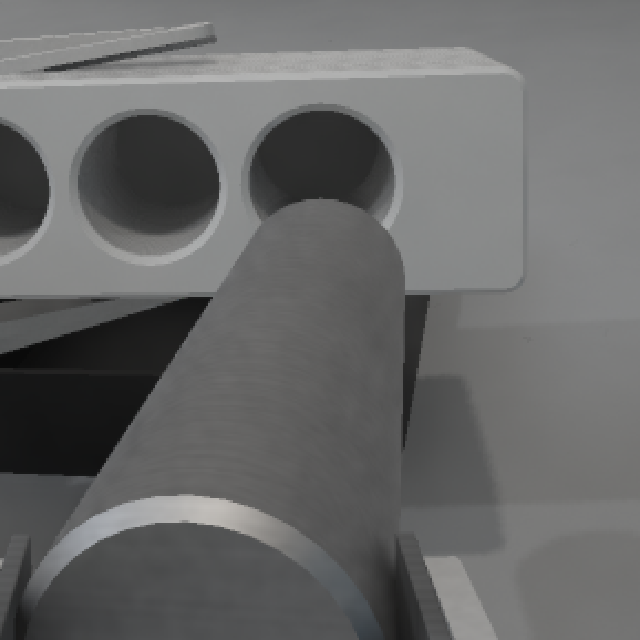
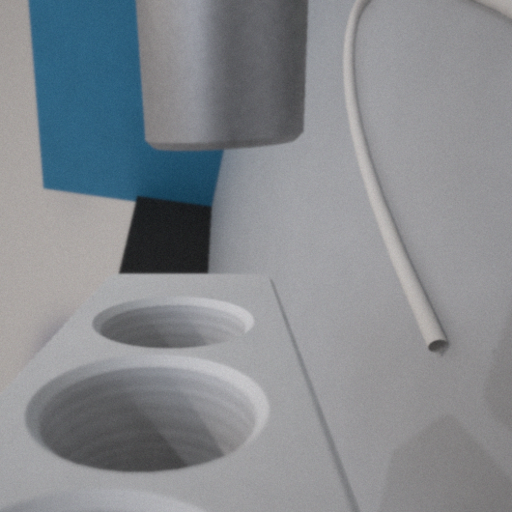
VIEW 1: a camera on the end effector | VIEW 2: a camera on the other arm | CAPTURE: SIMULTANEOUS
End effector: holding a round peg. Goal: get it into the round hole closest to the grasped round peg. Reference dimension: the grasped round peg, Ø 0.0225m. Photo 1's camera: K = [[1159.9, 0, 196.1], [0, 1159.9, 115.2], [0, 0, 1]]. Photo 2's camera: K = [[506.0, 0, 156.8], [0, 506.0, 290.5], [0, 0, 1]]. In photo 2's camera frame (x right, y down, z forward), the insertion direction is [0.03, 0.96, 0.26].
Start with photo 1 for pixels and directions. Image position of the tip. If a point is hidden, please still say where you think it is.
(322, 277)
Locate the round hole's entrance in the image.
(321, 183)
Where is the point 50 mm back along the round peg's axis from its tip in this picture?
(283, 403)
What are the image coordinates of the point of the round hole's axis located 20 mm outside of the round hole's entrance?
(324, 209)
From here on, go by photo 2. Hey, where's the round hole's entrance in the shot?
(172, 318)
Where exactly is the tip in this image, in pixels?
(223, 143)
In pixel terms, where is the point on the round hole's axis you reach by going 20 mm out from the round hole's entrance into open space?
(170, 193)
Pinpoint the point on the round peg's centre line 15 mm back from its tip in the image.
(221, 27)
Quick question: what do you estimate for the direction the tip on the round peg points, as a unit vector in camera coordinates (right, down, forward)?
[0.06, 0.94, 0.35]
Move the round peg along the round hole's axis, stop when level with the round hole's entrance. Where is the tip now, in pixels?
(222, 320)
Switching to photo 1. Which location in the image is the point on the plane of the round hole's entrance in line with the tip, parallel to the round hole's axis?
(319, 232)
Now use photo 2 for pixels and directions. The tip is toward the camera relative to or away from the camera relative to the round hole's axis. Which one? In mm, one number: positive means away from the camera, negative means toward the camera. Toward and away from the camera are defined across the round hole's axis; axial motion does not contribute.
-1.0
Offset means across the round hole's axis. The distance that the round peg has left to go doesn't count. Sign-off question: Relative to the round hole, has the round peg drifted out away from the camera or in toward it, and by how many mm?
In toward the camera, 1.0 mm
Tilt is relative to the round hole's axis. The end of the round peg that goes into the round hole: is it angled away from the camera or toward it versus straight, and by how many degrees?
Away from the camera, 5.3°
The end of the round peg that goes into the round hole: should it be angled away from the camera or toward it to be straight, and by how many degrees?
Toward the camera, 5.3°
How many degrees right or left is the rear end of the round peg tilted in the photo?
1.7° left.
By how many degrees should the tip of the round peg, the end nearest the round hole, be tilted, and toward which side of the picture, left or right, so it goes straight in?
1.7° to the left
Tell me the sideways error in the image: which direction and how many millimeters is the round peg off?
Right, 7.9 mm
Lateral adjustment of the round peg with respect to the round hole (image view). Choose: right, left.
Left
